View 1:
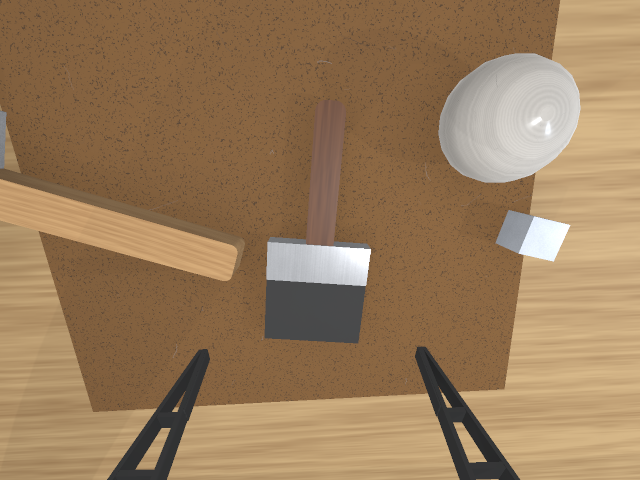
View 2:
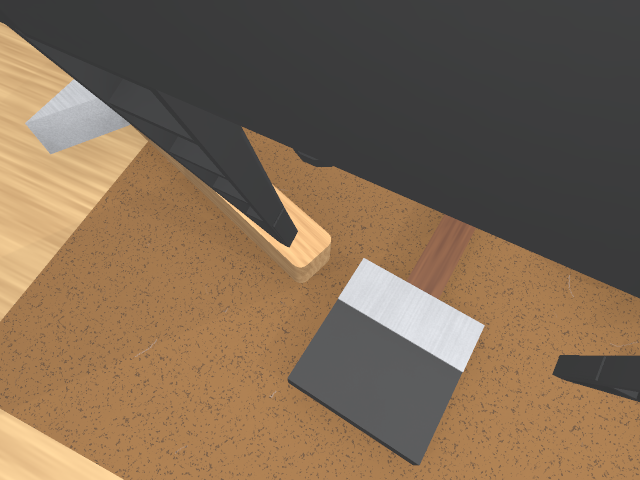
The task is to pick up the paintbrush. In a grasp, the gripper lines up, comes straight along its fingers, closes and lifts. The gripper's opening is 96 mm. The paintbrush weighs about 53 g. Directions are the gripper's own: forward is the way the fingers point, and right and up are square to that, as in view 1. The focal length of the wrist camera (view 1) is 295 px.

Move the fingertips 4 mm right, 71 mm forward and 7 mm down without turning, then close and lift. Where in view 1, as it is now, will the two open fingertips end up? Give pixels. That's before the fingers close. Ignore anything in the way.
[248, 273] and [388, 272]

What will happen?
It's held firmly, and lifts cleanly.

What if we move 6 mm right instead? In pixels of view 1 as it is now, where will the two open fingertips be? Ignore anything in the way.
[221, 354] and [428, 351]

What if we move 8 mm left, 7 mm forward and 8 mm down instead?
[200, 354] and [394, 351]

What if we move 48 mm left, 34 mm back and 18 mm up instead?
[19, 404] and [313, 399]

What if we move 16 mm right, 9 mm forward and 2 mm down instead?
[248, 341] and [441, 339]

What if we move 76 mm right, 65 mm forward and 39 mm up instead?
[360, 215] and [520, 215]

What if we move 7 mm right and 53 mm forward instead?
[247, 281] and [401, 280]

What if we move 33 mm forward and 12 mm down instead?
[230, 319] and [395, 318]

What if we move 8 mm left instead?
[192, 354] and [399, 351]
